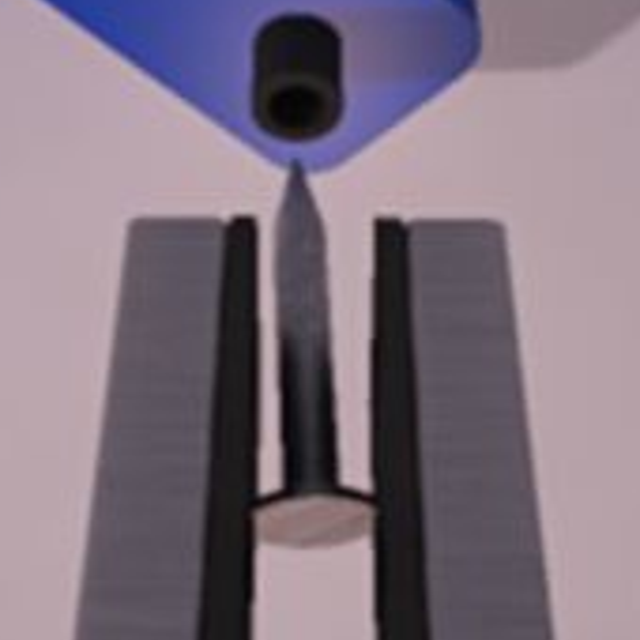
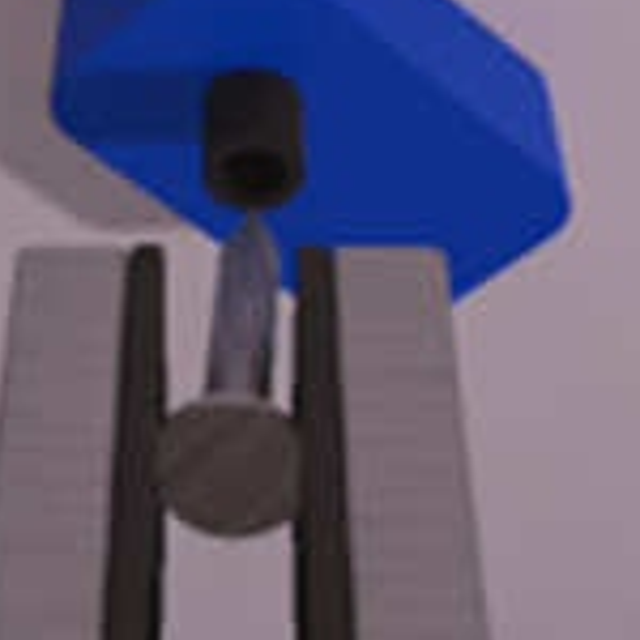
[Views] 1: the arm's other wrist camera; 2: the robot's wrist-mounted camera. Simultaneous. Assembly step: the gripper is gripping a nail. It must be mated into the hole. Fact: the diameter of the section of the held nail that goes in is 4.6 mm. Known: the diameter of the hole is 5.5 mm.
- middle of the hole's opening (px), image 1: (296, 108)
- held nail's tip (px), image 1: (295, 160)
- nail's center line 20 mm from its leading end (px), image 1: (306, 377)
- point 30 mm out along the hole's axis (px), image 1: (291, 380)
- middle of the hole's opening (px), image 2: (252, 173)
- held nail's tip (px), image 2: (253, 213)
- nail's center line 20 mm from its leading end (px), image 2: (240, 363)
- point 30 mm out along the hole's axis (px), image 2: (255, 484)
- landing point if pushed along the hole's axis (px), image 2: (253, 163)
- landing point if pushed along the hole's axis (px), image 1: (296, 117)

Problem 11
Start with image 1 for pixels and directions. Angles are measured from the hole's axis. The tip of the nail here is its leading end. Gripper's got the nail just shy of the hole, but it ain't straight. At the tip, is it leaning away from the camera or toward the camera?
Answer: Toward

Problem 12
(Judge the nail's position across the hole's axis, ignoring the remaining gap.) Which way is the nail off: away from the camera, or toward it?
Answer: away

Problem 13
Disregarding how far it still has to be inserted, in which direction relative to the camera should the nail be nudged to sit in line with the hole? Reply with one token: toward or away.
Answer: toward

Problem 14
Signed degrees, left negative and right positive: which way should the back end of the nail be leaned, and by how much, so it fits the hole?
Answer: -3.4°

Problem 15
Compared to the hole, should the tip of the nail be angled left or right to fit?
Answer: Right.
